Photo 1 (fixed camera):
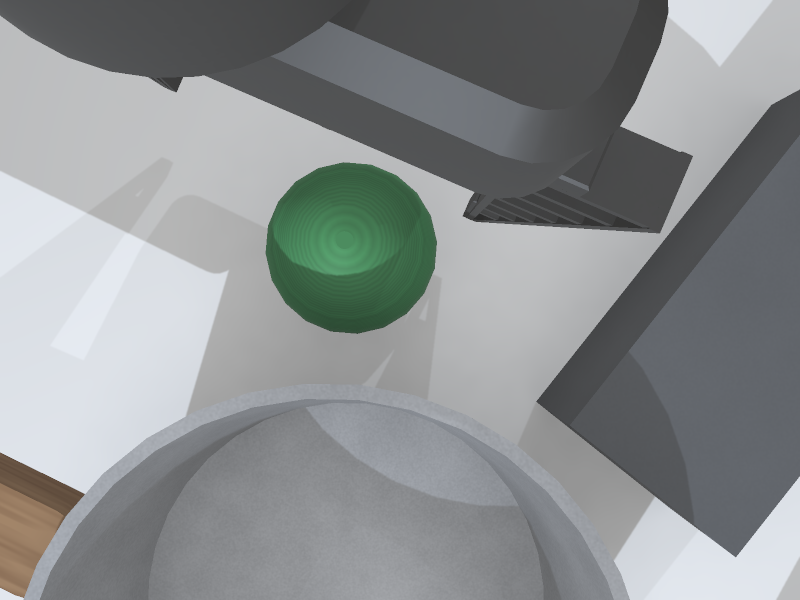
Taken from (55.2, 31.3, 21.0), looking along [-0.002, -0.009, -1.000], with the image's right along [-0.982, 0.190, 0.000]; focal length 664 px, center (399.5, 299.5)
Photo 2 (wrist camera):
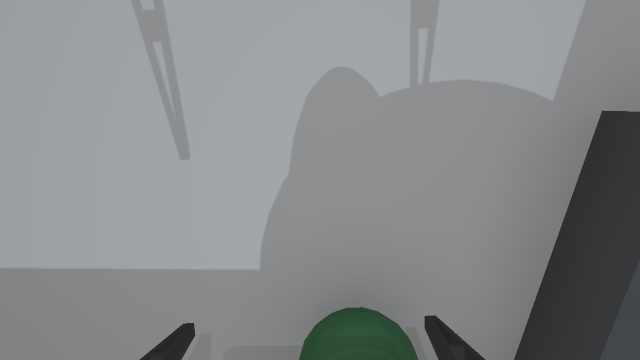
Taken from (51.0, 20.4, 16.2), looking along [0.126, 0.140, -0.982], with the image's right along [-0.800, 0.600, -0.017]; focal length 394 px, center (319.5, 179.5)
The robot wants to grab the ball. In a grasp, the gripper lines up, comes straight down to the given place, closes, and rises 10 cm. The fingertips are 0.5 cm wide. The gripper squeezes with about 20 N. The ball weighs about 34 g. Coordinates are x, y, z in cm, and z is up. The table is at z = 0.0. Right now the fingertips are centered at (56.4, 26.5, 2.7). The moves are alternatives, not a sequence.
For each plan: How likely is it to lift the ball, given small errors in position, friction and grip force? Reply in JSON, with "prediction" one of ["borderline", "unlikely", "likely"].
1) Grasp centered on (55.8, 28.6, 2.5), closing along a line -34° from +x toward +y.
{"prediction": "borderline"}
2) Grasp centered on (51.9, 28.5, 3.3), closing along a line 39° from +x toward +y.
{"prediction": "unlikely"}
